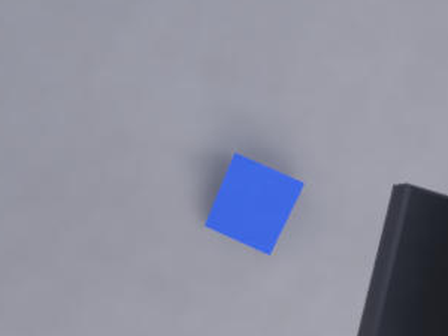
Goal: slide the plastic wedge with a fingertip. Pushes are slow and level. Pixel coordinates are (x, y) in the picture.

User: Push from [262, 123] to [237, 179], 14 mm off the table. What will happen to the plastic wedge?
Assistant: It slides, and turns counterclockwise by about 25° (seen from above).
